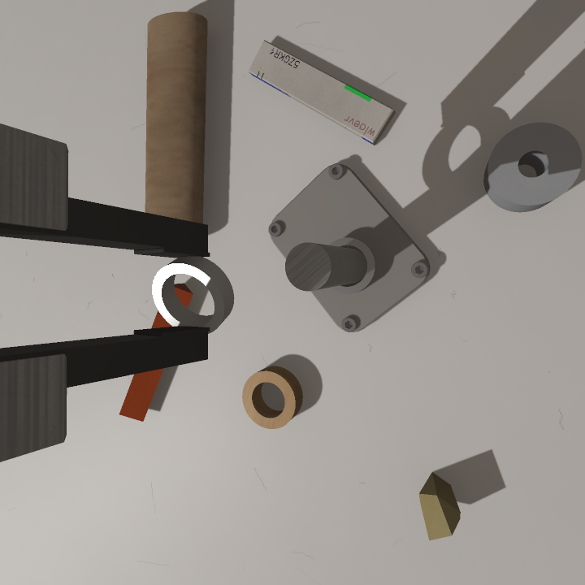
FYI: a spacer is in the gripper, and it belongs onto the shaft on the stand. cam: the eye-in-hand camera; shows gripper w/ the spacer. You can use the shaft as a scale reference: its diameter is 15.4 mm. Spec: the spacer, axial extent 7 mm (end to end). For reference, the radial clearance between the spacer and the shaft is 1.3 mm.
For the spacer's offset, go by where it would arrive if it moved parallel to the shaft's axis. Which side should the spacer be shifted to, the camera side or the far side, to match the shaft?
The camera side, 33 mm.
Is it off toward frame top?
No
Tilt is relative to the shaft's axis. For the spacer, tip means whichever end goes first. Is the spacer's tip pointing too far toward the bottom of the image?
No
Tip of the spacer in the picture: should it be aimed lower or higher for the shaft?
lower
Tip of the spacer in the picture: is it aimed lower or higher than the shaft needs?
higher
